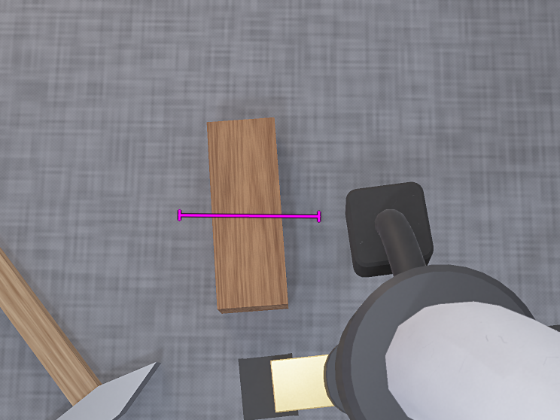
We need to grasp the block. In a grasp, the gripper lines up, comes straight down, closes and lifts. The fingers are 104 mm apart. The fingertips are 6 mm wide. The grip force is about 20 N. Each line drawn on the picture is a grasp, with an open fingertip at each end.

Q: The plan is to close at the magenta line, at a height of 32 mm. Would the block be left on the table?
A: No.
